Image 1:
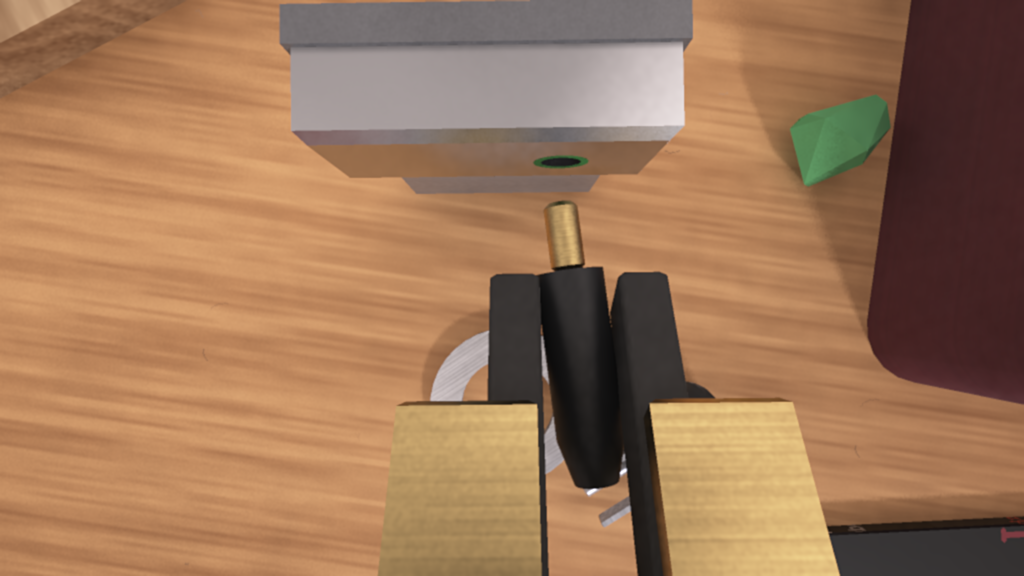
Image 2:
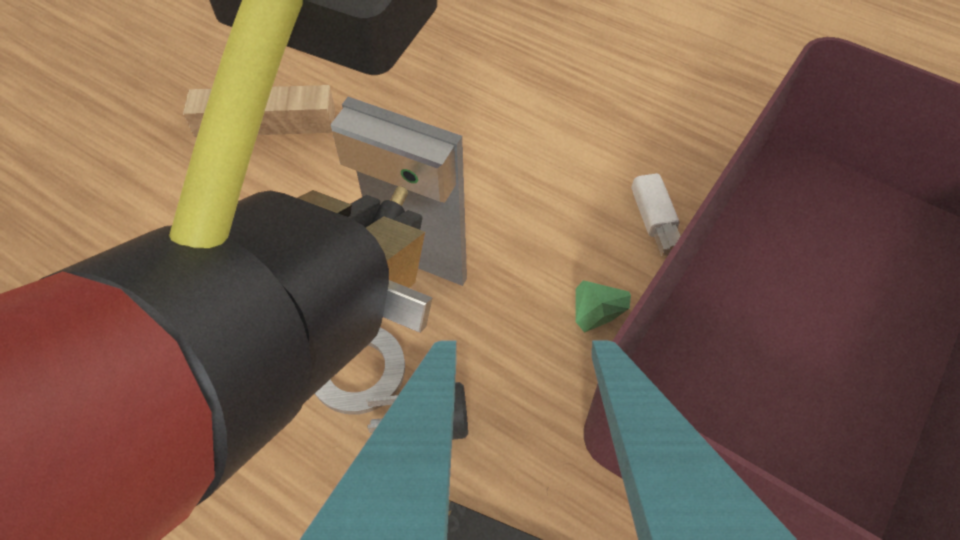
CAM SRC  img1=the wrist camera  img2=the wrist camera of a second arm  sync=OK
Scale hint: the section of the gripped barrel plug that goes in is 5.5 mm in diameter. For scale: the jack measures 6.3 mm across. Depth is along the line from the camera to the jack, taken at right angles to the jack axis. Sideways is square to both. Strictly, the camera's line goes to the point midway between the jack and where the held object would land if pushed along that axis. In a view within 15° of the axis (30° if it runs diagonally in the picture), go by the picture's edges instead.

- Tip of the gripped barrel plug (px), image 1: (559, 203)
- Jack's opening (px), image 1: (560, 162)
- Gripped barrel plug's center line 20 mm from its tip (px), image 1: (576, 327)
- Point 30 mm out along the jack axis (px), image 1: (563, 354)
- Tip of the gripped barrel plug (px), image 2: (402, 189)
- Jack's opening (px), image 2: (409, 176)
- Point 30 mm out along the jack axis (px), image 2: (374, 228)
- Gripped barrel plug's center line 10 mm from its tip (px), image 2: (394, 207)
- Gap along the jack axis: 6.1 mm
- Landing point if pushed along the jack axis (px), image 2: (409, 179)
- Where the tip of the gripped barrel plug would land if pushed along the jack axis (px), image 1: (559, 165)
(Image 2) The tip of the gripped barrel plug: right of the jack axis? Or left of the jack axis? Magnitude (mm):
0.8 mm right
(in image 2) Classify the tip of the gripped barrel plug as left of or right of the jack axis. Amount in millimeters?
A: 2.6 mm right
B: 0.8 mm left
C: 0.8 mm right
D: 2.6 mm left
C
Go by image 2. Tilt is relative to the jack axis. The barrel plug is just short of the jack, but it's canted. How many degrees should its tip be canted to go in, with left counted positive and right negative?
-6°
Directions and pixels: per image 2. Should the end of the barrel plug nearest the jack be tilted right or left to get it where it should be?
right
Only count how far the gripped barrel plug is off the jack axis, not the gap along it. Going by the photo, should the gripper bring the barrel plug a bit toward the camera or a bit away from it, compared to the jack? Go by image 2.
A bit toward the camera, 1.9 mm.
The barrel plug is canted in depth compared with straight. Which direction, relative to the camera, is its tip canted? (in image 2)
Away from the camera
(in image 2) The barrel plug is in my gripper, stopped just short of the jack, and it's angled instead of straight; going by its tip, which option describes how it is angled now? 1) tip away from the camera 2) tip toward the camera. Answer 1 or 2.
1
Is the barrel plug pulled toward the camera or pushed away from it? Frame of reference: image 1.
pushed
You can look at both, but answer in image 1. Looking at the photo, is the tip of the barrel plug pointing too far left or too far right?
It's pointing too far left.
